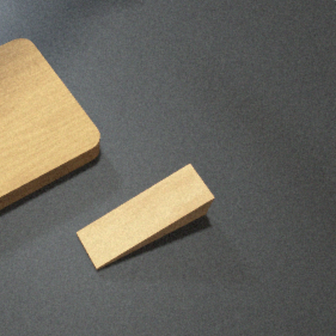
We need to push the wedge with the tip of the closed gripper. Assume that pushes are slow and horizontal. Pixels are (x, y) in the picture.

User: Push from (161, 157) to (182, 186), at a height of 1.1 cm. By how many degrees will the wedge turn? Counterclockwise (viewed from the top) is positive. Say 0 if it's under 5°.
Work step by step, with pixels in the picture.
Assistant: In the picture, it goes mostly down.
The center of mass is at (157, 211).
The push's line passes right of the center of mass.
Pushing down, right of the center of mass, turns it clockwise.
Answer: -21
